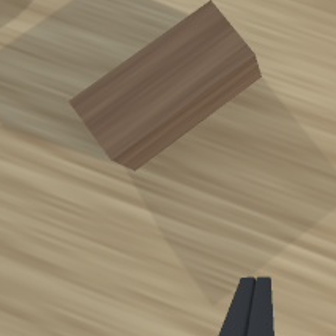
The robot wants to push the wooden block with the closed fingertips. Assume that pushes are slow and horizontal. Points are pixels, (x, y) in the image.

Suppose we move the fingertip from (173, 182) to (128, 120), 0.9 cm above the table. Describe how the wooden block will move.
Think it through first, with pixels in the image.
In the image, it goes mostly up.
The center of mass is at (171, 88). Projected to the push's height, it's at (175, 92).
The push's line passes left of the center of mass.
Pushing up, left of the center of mass, turns it clockwise.
Answer: It slides, and turns clockwise by about 25° (seen from above).
